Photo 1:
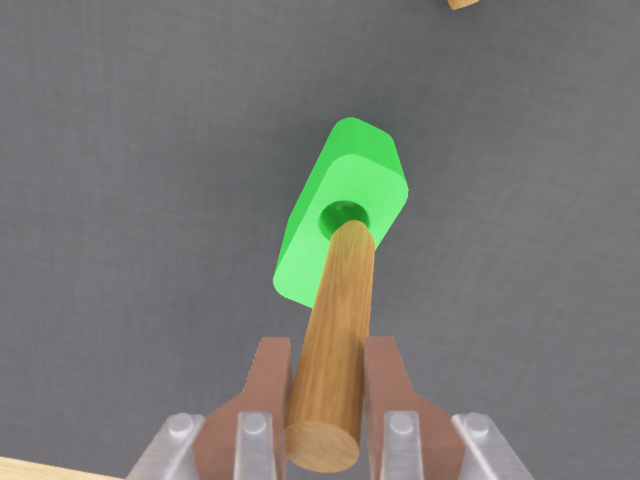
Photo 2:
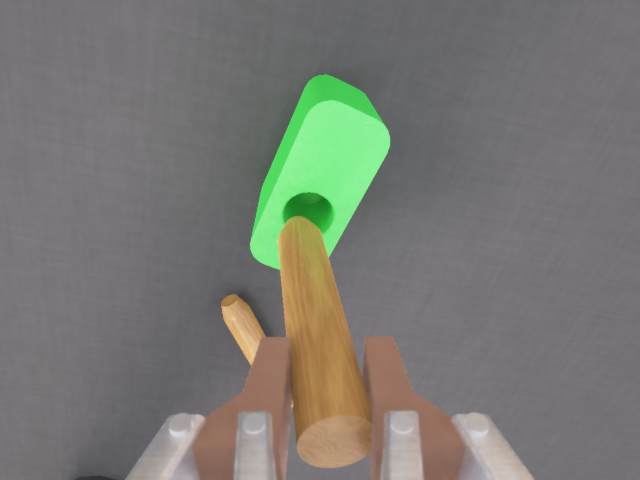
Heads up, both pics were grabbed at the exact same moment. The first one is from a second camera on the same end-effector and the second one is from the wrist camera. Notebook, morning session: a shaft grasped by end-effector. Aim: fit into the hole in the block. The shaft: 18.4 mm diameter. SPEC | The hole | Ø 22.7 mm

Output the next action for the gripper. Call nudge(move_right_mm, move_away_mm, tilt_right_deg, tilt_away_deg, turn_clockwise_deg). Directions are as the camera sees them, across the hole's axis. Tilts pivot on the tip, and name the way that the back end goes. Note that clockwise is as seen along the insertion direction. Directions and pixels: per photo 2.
nudge(4.5, -1.1, -5, 0, 0)
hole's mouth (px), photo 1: (343, 224)
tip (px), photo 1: (354, 232)
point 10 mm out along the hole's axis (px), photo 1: (343, 235)
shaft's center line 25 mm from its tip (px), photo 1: (349, 264)
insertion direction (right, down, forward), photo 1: [0.05, -0.50, 0.86]
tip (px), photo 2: (298, 228)
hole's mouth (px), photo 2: (308, 216)
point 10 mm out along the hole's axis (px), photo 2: (308, 227)
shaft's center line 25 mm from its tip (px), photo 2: (303, 259)
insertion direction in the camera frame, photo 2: [-0.04, -0.50, 0.86]
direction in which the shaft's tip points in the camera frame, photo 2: [-0.13, -0.50, 0.86]
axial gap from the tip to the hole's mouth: 9.0 mm
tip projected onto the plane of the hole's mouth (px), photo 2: (298, 218)
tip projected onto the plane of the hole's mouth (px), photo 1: (354, 222)
